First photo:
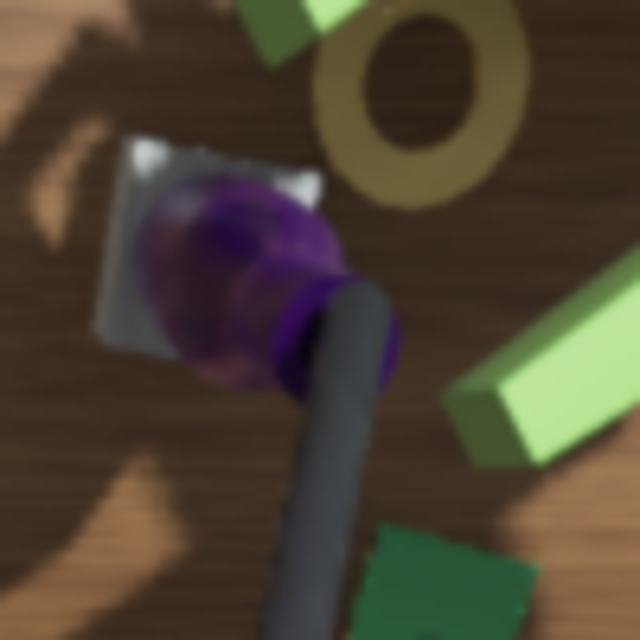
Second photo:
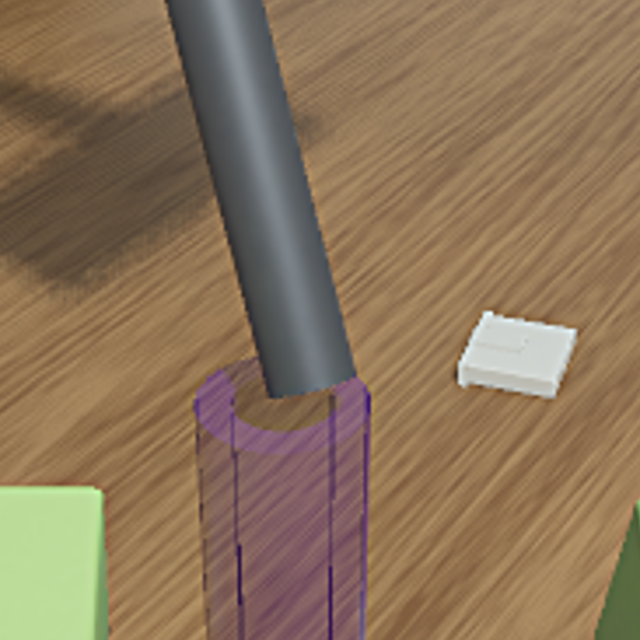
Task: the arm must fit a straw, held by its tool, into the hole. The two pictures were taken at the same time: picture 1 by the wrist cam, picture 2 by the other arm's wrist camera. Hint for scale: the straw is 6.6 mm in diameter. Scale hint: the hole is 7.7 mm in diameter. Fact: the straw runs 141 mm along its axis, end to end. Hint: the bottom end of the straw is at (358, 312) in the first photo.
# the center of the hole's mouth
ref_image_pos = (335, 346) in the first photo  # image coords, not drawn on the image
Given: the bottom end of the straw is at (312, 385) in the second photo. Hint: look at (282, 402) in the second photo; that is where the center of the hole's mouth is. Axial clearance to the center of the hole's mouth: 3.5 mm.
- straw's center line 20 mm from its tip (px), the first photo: (334, 430)
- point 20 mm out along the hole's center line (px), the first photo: (370, 370)
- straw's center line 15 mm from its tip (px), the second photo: (260, 180)
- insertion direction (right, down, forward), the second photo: [-0.01, 0.79, 0.61]
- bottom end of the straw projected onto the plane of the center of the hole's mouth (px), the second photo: (312, 425)
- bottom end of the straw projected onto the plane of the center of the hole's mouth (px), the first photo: (351, 308)
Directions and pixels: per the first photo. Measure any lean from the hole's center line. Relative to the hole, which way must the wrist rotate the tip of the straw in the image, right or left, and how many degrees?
Left, 14 degrees
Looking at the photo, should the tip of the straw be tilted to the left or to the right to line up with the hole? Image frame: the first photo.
To the left.
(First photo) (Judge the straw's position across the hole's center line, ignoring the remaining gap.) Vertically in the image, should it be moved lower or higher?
Lower
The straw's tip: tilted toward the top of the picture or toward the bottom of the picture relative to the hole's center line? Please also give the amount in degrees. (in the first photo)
25° up
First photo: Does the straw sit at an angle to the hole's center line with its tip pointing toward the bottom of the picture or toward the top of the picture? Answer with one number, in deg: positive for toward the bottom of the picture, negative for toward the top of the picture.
-25
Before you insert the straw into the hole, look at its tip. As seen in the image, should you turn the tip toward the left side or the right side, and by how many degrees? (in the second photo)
The left side, 14 degrees
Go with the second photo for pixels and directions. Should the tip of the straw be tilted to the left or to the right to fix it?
The tip should be tilted to the left.
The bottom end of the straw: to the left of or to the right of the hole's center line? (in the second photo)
right
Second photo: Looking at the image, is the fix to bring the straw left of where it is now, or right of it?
The fix is to bring it left.
